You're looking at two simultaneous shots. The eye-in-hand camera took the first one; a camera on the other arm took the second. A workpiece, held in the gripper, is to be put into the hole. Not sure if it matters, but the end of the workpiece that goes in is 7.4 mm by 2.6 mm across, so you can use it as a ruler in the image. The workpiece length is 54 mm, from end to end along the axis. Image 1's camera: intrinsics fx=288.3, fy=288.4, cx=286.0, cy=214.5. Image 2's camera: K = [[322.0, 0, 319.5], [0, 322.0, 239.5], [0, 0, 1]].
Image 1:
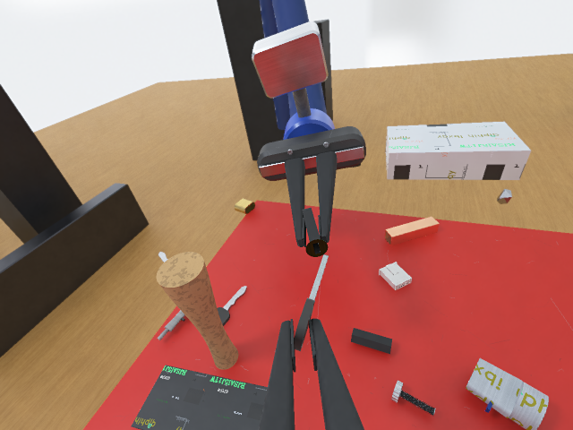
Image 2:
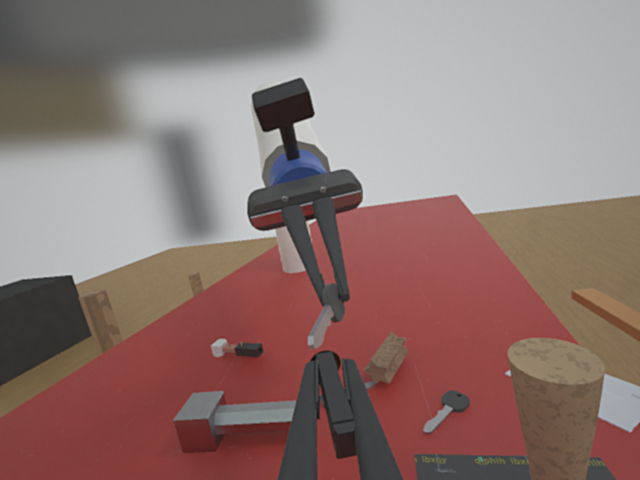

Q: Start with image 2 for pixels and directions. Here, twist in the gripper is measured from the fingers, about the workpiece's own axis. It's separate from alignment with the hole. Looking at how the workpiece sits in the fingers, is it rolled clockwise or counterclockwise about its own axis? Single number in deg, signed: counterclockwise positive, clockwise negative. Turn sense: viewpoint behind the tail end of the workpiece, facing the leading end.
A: -9

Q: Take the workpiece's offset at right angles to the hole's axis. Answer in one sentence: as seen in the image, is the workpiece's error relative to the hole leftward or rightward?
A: Its error is leftward.

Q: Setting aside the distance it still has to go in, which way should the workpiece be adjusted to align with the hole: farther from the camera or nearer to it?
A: Farther

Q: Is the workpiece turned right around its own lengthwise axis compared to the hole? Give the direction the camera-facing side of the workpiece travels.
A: no

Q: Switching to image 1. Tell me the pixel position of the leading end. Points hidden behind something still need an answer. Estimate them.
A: (326, 256)

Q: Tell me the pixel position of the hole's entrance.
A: (316, 248)

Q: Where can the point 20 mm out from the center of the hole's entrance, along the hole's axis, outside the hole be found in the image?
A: (322, 271)

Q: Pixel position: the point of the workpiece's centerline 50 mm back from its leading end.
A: (299, 336)

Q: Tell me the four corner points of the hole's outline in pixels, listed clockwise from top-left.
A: (312, 243), (318, 242), (320, 252), (315, 254)

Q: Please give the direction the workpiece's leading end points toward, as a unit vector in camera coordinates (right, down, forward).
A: [0.33, -0.58, 0.74]

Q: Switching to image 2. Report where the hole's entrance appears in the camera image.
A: (324, 364)

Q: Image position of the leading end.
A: (311, 347)

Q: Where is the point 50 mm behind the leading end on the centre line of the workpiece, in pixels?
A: (336, 297)

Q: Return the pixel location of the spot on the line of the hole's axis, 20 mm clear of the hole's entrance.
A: (317, 338)

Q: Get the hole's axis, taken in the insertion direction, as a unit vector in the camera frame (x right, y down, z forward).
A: [0.15, 0.25, -0.96]

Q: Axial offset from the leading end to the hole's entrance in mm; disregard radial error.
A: 10.8 mm

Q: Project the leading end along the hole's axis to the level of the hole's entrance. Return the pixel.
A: (315, 362)

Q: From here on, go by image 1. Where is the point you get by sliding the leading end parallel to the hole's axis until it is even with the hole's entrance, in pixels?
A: (322, 244)

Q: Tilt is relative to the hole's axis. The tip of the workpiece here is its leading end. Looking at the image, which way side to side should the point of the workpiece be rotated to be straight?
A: Left

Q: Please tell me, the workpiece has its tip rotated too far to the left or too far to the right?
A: Too far to the right.
